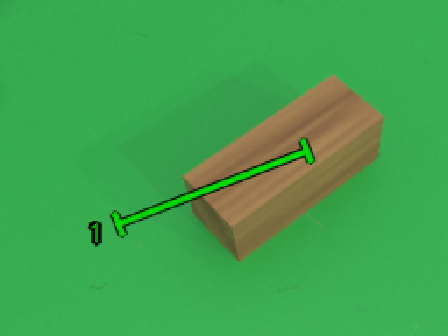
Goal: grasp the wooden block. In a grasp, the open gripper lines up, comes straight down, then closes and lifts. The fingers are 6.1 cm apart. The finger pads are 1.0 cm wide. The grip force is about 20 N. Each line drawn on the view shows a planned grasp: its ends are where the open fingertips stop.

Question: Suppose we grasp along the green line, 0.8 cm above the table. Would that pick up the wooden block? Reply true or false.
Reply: false
